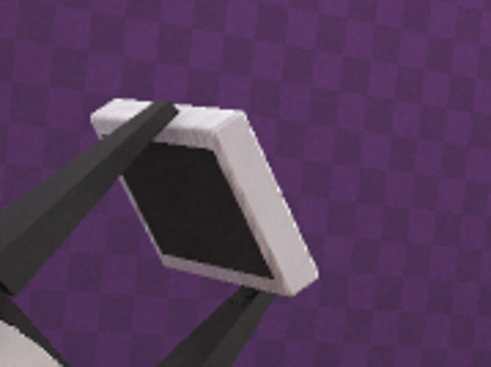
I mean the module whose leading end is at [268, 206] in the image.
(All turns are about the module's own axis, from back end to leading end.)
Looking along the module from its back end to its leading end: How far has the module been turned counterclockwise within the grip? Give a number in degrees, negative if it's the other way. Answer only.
12

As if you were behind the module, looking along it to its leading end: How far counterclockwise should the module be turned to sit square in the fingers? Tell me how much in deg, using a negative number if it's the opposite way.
-12

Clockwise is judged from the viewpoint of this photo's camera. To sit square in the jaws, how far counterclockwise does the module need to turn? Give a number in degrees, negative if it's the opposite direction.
12

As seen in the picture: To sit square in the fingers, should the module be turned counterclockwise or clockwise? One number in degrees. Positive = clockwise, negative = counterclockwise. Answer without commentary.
-12
